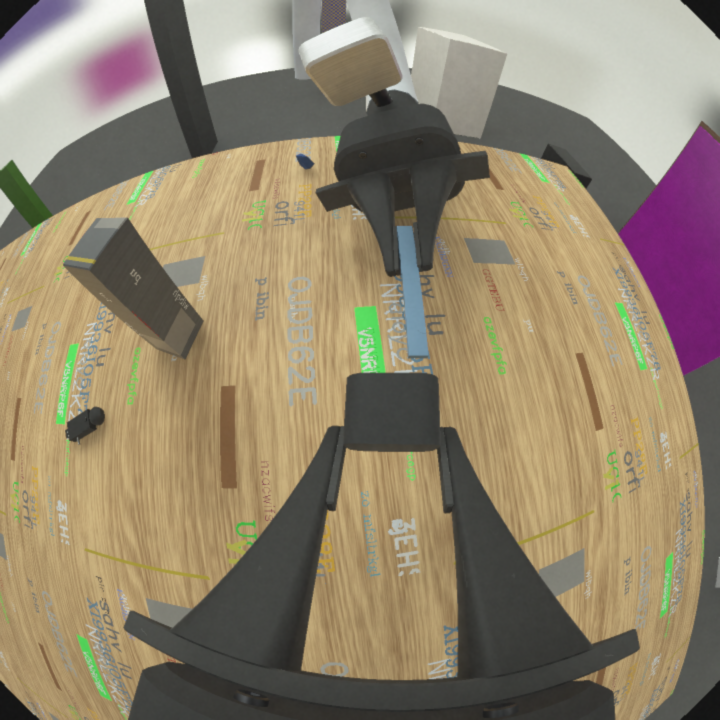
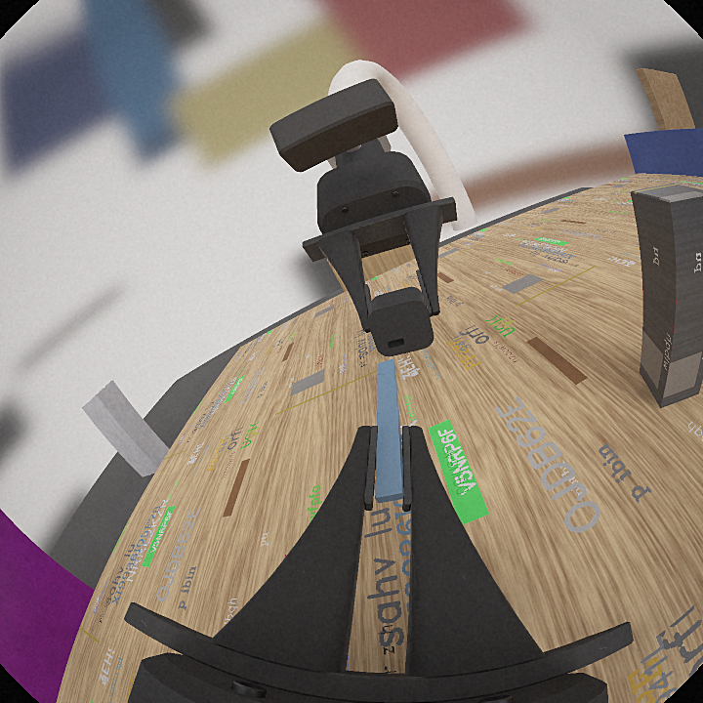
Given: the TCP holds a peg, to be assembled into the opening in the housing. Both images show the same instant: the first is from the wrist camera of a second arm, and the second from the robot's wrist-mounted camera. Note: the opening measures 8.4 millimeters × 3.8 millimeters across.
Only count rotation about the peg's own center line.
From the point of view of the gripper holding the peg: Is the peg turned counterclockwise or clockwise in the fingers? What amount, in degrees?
19° counterclockwise

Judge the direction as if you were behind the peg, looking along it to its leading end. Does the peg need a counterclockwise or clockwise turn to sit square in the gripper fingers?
Clockwise

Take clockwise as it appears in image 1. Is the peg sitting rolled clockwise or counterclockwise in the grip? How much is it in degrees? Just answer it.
19° clockwise
